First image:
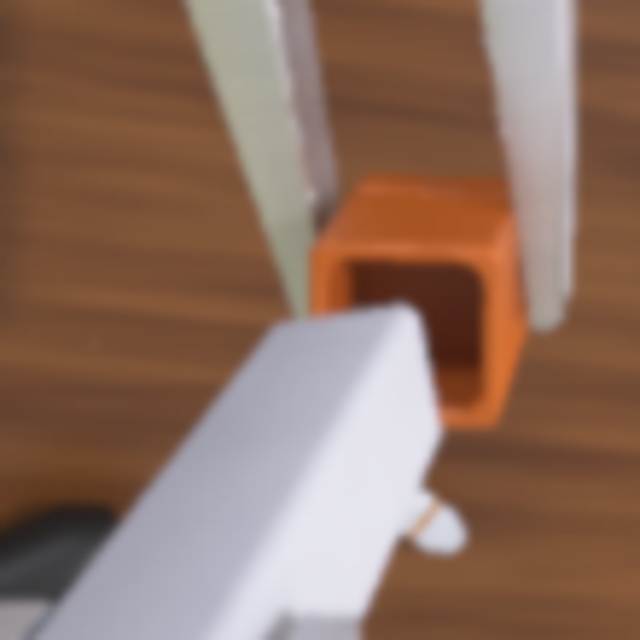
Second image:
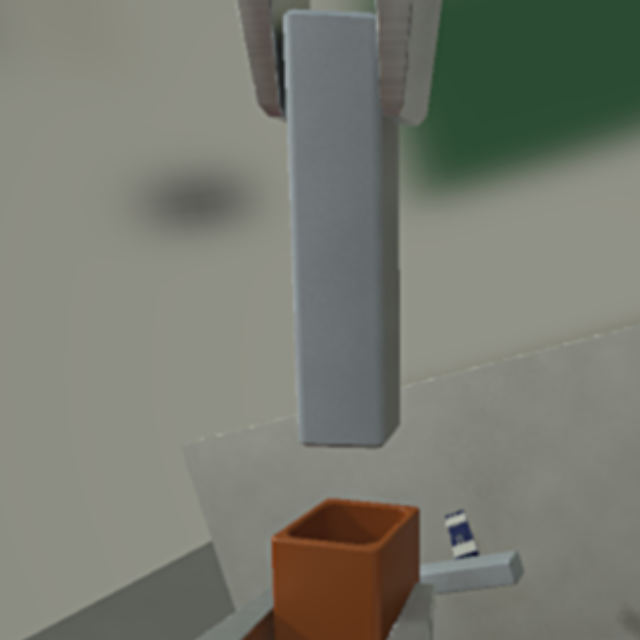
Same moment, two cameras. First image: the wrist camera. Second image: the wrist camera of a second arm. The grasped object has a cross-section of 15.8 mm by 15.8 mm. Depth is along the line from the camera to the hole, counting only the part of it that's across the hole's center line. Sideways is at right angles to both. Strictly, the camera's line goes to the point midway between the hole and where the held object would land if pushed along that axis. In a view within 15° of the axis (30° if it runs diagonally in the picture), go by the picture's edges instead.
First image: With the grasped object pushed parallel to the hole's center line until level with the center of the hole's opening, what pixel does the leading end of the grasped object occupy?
[389, 321]
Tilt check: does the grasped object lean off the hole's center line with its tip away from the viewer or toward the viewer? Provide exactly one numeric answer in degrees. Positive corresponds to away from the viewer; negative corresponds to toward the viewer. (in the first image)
1
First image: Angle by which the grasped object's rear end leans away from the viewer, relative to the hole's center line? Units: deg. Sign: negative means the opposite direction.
-1
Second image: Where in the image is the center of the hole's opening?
[350, 521]
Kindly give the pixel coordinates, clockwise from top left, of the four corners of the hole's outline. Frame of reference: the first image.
[324, 259], [483, 265], [481, 414], [324, 408]
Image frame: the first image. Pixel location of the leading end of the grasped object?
[356, 383]
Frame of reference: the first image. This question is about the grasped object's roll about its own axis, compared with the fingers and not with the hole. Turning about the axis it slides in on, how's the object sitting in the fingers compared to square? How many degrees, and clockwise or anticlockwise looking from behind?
11 degrees anticlockwise
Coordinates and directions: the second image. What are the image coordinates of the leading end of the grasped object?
[352, 436]
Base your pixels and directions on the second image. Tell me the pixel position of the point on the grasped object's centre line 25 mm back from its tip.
[349, 305]
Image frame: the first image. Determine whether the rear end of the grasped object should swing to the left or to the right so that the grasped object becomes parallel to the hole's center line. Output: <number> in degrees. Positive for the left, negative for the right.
-1
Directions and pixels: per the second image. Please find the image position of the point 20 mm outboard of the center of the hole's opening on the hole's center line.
[349, 422]
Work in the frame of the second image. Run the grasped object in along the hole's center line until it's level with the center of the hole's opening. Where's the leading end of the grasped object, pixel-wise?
[353, 525]
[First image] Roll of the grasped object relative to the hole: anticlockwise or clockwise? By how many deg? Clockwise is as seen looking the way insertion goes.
11 deg anticlockwise
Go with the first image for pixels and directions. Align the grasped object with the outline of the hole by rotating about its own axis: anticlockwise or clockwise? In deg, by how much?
11 deg clockwise
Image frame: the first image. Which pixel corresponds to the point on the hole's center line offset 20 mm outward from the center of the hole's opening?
[367, 408]
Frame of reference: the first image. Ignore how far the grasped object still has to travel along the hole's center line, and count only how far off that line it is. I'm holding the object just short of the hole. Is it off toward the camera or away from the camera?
It's off toward the camera.
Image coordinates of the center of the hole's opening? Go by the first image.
[403, 337]
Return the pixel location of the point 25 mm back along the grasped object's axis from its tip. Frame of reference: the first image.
[295, 486]
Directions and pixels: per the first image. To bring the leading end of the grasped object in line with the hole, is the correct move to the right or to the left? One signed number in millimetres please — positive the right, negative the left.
2.3
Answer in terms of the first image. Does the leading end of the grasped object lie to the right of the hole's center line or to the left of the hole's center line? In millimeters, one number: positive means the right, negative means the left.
-2.3
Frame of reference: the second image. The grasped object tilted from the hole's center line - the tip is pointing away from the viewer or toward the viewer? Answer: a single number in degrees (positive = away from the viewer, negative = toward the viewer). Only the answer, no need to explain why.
1
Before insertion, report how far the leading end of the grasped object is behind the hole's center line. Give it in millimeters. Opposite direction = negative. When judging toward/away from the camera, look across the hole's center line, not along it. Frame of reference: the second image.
-2.4
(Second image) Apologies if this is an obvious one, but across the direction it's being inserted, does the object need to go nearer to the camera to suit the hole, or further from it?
further
